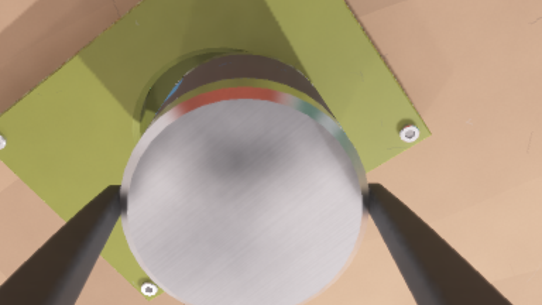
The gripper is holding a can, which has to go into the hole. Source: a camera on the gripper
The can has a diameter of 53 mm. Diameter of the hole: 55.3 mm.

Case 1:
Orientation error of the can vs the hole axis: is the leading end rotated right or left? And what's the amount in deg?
1° left

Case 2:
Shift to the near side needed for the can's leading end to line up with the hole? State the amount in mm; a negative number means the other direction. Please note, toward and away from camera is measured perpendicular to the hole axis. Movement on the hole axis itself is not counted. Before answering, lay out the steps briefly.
Leading end at x=244, y=135, hole at x=223, y=136
Gap along the axis ≈ 4.4 mm
Pushed straight in, it lands at x=245, y=129
Its miss has a component of 9.8 px to the near side
Scale that way ≈ 2.79 px/mm
Offset = 9.8 / 2.79 = 3.5 mm
Answer: -3.5

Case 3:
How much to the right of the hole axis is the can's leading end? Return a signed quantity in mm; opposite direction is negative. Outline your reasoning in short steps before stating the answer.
Leading end at x=244, y=135, hole at x=223, y=136
Gap along the axis ≈ 4.4 mm
Pushed straight in, it lands at x=245, y=129
Its miss has a component of 20.6 px right
Scale that way ≈ 3.1 px/mm
Offset = 20.6 / 3.1 = 6.6 mm
Answer: 6.6

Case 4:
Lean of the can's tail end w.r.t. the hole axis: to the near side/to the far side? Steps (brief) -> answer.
If it were straight, the can would be seen about 26° from end-on
It's seen about 16° from end-on
Its tail end leans 26 - 16 = 10° to the near side, so its leading end points to the far side
Answer: near side

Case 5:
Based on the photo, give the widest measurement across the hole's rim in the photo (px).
170

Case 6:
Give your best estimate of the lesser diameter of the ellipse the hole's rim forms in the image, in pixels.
152

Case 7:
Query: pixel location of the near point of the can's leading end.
x=254, y=57

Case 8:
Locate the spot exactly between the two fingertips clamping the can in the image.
x=244, y=193

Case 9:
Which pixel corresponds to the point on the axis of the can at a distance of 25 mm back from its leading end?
x=244, y=160

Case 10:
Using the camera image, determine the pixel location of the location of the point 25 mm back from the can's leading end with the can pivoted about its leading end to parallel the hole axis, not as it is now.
x=240, y=174
